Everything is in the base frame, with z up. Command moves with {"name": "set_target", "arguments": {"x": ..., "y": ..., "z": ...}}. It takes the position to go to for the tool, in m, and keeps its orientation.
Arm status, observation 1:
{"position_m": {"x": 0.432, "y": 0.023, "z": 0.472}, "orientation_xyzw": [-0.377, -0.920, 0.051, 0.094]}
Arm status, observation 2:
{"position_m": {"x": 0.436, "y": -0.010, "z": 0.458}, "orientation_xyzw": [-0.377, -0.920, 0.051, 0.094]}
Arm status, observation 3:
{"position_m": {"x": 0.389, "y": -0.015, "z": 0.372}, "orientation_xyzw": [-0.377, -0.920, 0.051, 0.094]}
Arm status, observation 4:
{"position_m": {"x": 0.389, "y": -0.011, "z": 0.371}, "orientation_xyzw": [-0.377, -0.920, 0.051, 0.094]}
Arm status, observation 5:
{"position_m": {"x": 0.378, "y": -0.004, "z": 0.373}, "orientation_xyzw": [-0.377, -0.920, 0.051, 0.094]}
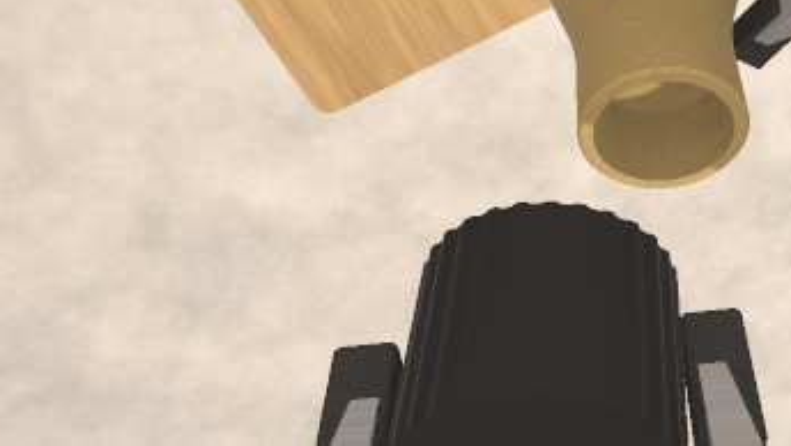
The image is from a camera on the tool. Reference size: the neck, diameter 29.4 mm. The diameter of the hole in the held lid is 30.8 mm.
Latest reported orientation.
[-0.377, -0.920, 0.051, 0.094]
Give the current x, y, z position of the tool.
{"x": 0.378, "y": -0.004, "z": 0.373}
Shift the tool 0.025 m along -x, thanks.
{"name": "set_target", "arguments": {"x": 0.353, "y": -0.004, "z": 0.373}}
